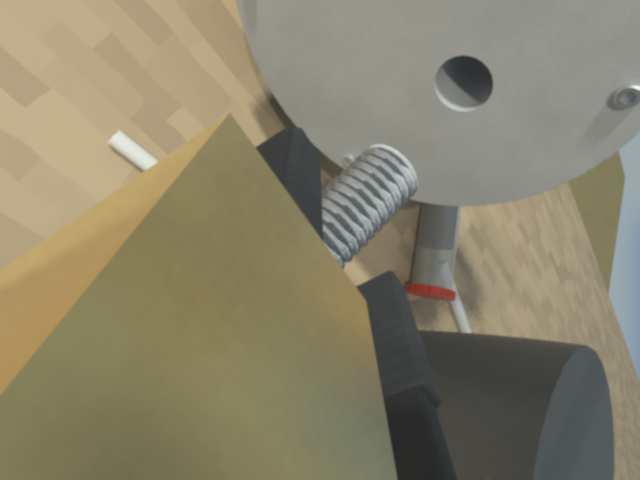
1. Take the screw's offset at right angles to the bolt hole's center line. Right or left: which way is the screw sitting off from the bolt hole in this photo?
left
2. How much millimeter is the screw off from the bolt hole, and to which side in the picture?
2.1 mm to the left
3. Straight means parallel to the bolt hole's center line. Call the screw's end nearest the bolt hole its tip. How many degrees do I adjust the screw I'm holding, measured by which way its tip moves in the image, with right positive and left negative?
-8°
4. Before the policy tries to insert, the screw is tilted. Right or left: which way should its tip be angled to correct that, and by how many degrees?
Left, 8 degrees
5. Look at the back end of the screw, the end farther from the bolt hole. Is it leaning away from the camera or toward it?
Away
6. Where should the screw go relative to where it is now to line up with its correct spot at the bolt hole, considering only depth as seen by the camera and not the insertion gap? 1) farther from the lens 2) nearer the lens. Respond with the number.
2
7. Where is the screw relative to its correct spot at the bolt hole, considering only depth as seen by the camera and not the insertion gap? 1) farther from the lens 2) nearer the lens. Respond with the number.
1
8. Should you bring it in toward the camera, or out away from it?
In toward the camera
